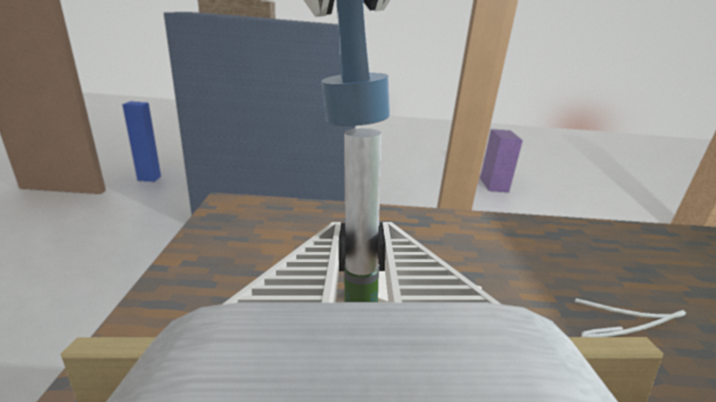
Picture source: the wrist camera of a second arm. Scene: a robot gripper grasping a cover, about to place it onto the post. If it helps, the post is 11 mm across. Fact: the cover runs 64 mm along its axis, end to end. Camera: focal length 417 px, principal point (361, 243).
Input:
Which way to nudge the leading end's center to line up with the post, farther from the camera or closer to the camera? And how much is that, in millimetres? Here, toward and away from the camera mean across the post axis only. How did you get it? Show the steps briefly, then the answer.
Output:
Leading end at (358, 118), post at (362, 132)
Gap along the axis ≈ 3.6 mm
Pushed straight on, it lands at (358, 130)
Its miss has a component of 2.5 px farther from the camera
Scale that way ≈ 0.82 px/mm
Offset = 2.5 / 0.82 = 3.0 mm
Answer: 3.0 mm closer
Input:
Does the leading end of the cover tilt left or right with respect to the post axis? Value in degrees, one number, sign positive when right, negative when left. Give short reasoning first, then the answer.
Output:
Leading end at (358, 118)
20 mm back along its center line: (352, 44)
If it were straight, that would be at (358, 43)
The difference has a component of 6.0 px left
At about 3.64 px/mm, that's 6.0 / 3.64 = 1.6 mm
Its back end leans asin(1.6 / 20) = 5° that way, so its leading end points right
Answer: +5
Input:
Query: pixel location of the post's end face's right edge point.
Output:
(381, 132)
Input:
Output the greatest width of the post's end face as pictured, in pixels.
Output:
37
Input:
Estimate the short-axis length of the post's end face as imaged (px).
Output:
9
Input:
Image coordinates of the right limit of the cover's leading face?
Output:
(389, 115)
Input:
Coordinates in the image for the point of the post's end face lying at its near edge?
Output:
(362, 137)
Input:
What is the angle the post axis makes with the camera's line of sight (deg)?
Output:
76
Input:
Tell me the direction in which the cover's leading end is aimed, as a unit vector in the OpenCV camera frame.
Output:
[0.07, 0.87, 0.50]
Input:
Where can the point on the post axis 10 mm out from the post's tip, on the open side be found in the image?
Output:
(363, 97)
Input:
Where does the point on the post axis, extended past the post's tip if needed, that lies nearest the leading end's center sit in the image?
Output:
(362, 120)
